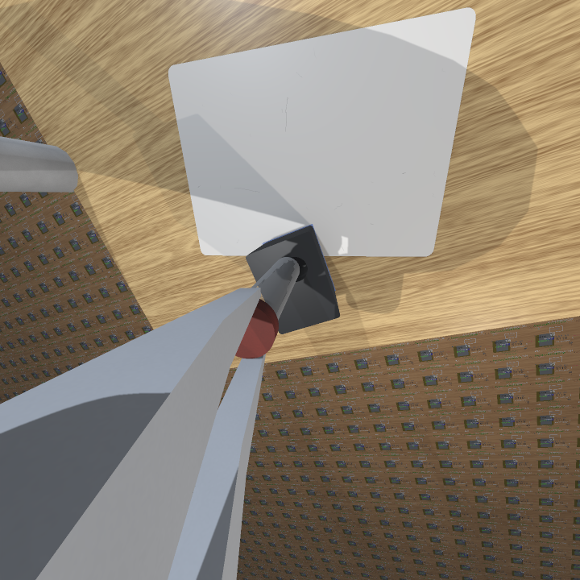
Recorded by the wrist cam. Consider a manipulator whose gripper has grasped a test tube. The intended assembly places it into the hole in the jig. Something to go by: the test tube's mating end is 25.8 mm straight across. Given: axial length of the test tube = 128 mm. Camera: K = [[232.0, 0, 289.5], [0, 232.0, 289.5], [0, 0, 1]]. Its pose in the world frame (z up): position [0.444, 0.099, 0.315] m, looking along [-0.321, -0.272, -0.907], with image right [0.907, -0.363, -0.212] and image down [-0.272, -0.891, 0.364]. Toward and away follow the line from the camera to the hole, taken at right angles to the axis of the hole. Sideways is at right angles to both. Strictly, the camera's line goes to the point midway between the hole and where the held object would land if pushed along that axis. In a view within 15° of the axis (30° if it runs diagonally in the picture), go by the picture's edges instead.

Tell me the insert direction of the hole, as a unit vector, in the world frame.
[-0.11, 0.00, -0.99]
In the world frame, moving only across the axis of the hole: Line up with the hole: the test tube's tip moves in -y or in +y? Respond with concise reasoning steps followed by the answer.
Move right ≈ 7.2 mm, along [0.72, -0.68, -0.08]
Move away from the camera ≈ -1.9 mm, along [-0.68, -0.73, 0.08]
y: 7.2 × -0.68 + -1.9 × -0.73 = -3.5 mm
=> -y
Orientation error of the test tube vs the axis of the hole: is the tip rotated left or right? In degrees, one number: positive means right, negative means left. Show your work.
Tip at (287, 269)
50 mm back along its center line: (276, 284)
If it were straight, that would be at (279, 284)
The difference has a component of 2.9 px left
At about 1.24 px/mm, that's 2.9 / 1.24 = 2.3 mm
Its rear end leans asin(2.3 / 50) = 3° that way, so its tip points right
=> 3
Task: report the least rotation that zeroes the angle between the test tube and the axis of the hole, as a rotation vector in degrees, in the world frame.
[1, 3, 0]
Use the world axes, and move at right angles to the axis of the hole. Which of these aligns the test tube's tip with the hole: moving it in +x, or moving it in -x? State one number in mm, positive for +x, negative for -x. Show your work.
Move right ≈ 7.2 mm, along [0.72, -0.68, -0.08]
Move away from the camera ≈ -1.9 mm, along [-0.68, -0.73, 0.08]
x: 7.2 × 0.72 + -1.9 × -0.68 = 6.5 mm
=> 6.5
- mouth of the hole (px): (294, 269)
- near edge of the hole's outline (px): (299, 257)
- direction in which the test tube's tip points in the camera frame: [0.15, -0.32, 0.93]
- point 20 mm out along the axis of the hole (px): (292, 274)
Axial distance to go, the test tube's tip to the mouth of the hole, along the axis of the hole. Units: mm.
Can't tell exactly at this size: about 0 to 18 mm. A closer look would help.
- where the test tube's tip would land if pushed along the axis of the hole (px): (287, 268)
